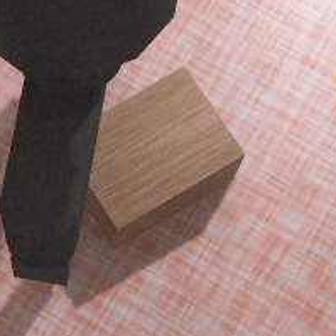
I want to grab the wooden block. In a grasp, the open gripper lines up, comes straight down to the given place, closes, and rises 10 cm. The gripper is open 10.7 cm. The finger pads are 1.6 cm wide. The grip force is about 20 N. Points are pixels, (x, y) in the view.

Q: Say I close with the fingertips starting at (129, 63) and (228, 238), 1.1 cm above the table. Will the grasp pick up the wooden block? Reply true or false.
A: true
